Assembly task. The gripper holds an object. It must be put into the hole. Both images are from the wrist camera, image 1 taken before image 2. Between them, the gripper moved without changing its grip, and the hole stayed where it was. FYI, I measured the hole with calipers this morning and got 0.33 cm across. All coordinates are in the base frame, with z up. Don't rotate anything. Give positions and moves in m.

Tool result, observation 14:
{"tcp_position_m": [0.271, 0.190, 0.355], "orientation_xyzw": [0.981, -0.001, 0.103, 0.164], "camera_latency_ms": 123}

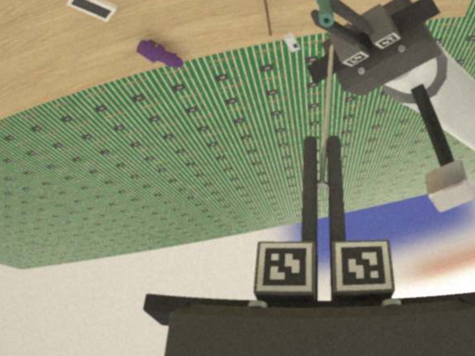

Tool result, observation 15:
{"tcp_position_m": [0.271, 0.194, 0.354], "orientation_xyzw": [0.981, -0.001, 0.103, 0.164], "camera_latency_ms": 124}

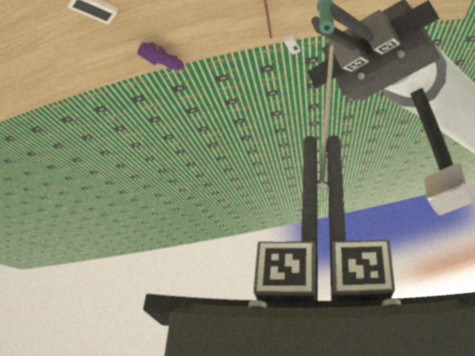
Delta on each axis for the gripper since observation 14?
[0.000, 0.004, -0.001]
